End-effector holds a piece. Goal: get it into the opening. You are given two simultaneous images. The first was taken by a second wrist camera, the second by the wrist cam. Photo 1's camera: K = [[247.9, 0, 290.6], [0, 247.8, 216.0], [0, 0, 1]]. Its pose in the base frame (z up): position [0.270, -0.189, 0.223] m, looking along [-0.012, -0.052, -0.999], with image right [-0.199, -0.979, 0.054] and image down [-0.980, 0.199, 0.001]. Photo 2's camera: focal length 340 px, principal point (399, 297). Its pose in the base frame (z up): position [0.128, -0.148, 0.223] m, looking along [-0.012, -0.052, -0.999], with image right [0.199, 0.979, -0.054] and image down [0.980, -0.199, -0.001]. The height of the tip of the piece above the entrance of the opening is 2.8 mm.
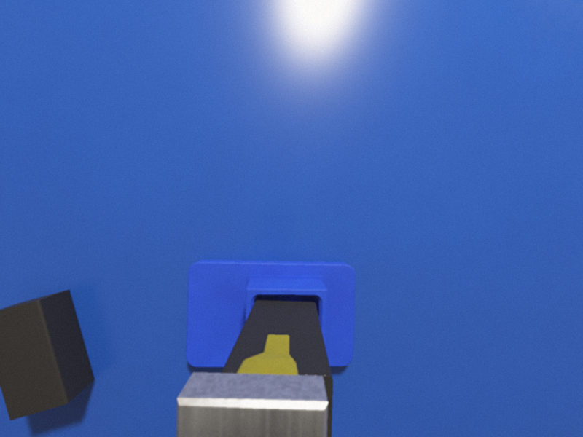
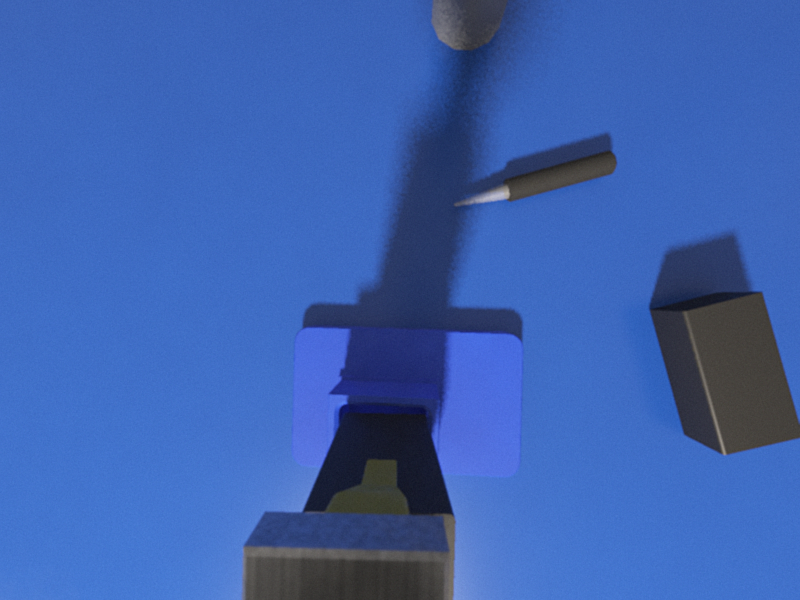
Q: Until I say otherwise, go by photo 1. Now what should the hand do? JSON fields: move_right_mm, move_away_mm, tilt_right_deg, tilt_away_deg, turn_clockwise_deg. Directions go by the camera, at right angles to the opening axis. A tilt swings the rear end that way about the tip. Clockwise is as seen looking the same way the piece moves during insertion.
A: {"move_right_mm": 1.4, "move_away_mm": 0.4, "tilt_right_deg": 4, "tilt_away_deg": 0, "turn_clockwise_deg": 0}
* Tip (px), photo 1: (284, 321)
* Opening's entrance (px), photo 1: (286, 320)
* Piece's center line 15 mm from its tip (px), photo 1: (283, 331)
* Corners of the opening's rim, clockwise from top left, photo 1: (253, 296), (319, 297), (318, 343), (252, 343)
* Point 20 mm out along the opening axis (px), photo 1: (287, 333)
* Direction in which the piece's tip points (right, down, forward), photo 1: [0.02, 0.00, 1.00]
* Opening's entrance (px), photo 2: (382, 438)
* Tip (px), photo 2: (384, 441)
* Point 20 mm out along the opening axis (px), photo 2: (377, 456)
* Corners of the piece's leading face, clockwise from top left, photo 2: (342, 412), (427, 414), (425, 471), (341, 469)
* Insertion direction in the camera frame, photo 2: [0.05, 0.00, 1.00]
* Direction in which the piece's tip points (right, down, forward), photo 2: [-0.02, 0.00, 1.00]
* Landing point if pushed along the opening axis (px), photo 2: (384, 439)
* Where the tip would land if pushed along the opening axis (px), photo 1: (284, 320)
